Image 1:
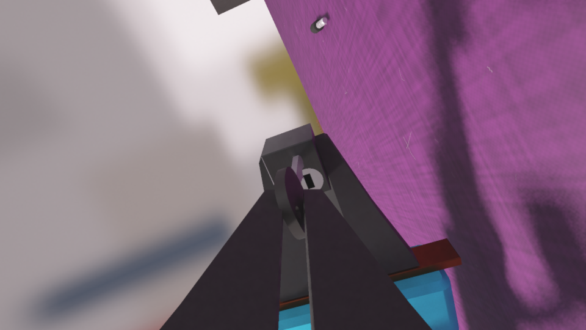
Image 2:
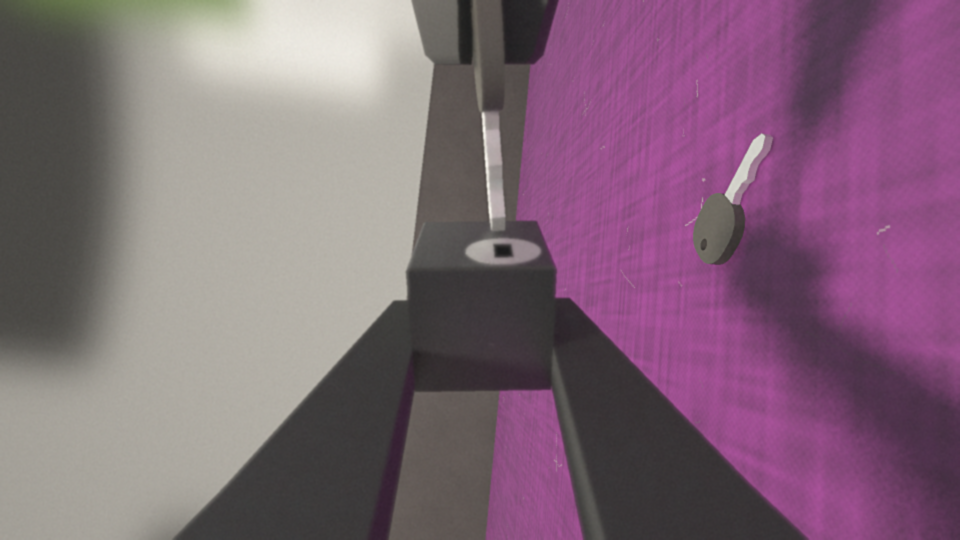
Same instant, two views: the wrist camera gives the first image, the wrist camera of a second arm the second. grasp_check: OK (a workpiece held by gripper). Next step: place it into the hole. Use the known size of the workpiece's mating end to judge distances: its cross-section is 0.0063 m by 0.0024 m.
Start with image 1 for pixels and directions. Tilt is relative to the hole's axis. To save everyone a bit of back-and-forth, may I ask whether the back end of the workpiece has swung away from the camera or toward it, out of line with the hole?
Away
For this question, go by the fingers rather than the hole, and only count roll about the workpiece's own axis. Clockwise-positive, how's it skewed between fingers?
-23°
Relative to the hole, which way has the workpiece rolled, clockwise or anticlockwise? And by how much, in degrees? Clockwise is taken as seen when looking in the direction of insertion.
anticlockwise, 3 deg
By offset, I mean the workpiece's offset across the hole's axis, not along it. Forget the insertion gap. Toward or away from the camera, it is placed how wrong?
Too much toward the camera
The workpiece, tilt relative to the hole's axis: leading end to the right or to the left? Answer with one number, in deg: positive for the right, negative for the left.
3
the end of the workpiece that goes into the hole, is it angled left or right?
right
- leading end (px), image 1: (299, 159)
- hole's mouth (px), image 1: (309, 181)
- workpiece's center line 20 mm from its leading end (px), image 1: (296, 183)
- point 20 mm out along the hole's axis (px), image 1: (311, 206)
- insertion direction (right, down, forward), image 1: [0.01, -0.41, 0.91]
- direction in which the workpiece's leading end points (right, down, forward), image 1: [0.07, -0.44, 0.89]
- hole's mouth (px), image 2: (503, 250)
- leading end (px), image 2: (498, 229)
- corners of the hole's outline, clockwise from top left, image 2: (493, 243), (511, 243), (514, 257), (494, 258)
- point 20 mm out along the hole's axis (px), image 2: (503, 124)
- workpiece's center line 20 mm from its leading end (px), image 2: (490, 117)
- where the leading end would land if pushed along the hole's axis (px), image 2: (498, 230)
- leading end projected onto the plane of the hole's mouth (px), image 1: (299, 159)
